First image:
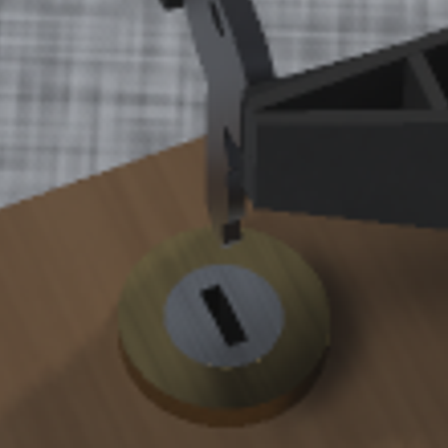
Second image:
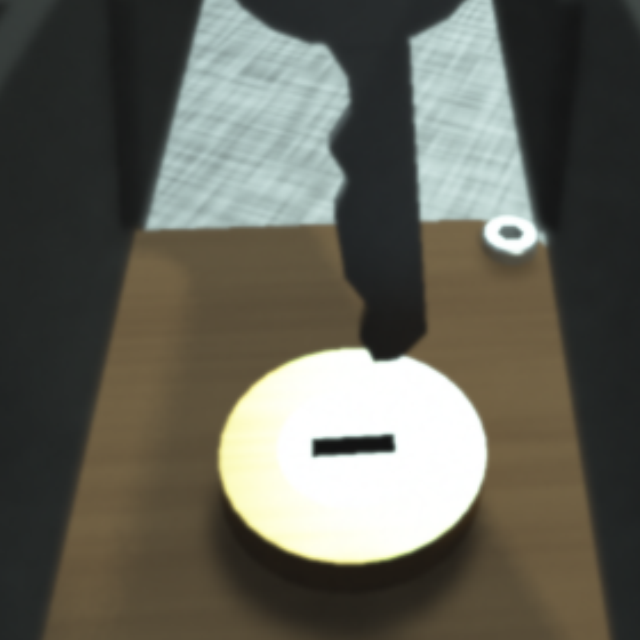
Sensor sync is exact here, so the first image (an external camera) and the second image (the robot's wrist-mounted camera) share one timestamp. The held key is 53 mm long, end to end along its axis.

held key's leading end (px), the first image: (225, 237)
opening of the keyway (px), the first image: (223, 315)
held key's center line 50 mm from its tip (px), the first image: (231, 8)
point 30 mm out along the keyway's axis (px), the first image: (227, 165)
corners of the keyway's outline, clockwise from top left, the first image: (198, 291), (219, 283), (248, 340), (227, 348)
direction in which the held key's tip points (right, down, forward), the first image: [0.04, 0.63, 0.78]
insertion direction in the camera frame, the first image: [0.03, 0.71, 0.71]
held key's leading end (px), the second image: (385, 354)
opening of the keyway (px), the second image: (353, 445)
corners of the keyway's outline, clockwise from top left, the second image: (309, 437), (395, 432), (398, 454), (310, 459)
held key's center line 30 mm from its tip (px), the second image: (363, 54)
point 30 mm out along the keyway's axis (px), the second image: (363, 177)
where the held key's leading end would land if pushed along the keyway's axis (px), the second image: (380, 454)
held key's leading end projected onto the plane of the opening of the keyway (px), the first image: (224, 295)

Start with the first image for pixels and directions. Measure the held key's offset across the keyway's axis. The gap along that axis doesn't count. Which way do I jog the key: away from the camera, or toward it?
toward

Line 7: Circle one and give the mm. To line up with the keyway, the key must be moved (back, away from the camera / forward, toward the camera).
Forward, toward the camera, 2.7 mm

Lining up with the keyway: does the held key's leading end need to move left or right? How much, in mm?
0.0 mm

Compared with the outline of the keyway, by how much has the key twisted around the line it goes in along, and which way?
Clockwise, 4°.

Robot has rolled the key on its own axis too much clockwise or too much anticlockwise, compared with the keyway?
clockwise

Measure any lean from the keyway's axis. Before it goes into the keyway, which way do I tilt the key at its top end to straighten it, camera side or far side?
Far side
